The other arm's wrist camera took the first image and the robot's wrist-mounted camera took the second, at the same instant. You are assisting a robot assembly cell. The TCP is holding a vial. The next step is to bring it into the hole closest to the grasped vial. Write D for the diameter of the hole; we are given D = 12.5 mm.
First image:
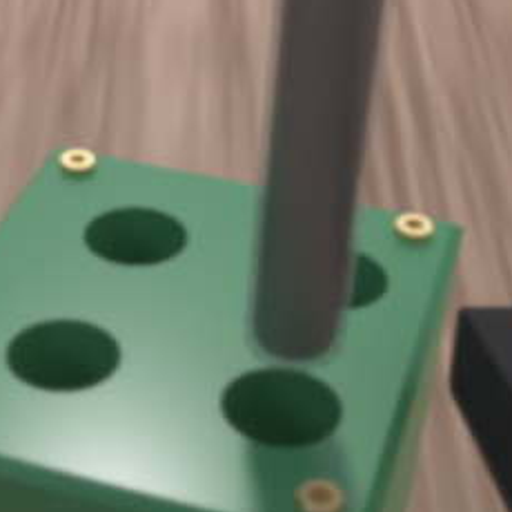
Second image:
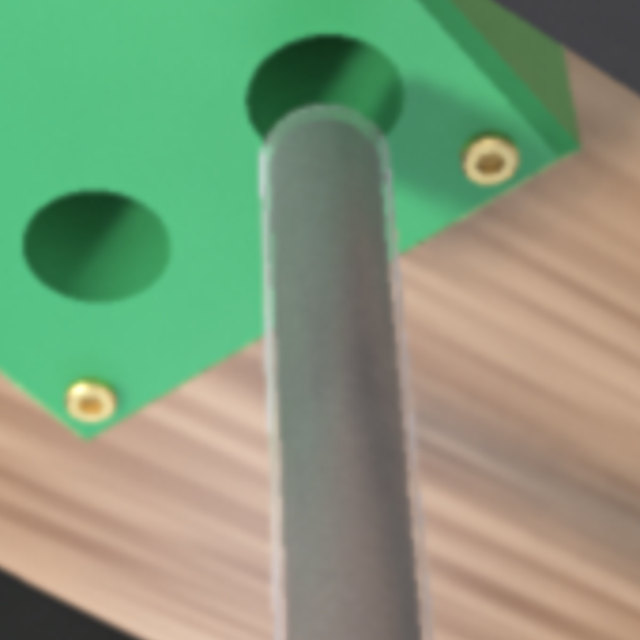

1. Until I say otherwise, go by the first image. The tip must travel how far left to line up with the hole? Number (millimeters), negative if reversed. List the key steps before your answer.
Tip at (292, 343), hole at (281, 406)
Gap along the axis ≈ 7.5 mm
Pushed straight in, it lands at (286, 401)
Its miss has a component of 4.1 px right
Scale that way ≈ 9.87 px/mm
Offset = 4.1 / 9.87 = 0.4 mm
Answer: 0.4

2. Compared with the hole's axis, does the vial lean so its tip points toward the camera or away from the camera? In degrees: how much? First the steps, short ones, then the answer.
Tip at (292, 343)
30 mm back along its center line: (324, 70)
If it were straight, that would be at (325, 69)
The difference has a component of 0.3 px toward the camera
At about 5.5 px/mm, that's 0.3 / 5.5 = 0.1 mm
Its back end leans asin(0.1 / 30) = 0° that way
Answer: 0 deg

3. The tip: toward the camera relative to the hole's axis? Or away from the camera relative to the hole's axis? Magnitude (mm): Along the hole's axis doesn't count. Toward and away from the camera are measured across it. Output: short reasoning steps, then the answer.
The first image: tip at (292, 343), hole at (281, 406)
The second image: tip at (323, 151), hole at (324, 99)
Let g be the gap along the axis, d the offset away from the first image's camera, and s the offset to the right in the first image
s ≈ 0.4 mm
In the first image it looks 6.3 mm out along the axis: 0.76 g + 0.65 d = 6.3
In the second image it looks 3.8 mm out along the axis: 0.61 g - 0.57 d - 0.55 s = 3.8
Solving: g = 7.5 mm, d = 0.9 mm
Answer: Away, 0.9 mm
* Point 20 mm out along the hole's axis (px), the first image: (300, 244)
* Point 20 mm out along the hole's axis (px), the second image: (335, 271)
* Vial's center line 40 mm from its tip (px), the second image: (348, 550)
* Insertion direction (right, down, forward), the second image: [0.00, -0.74, 0.67]
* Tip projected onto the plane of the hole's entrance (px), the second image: (319, 90)
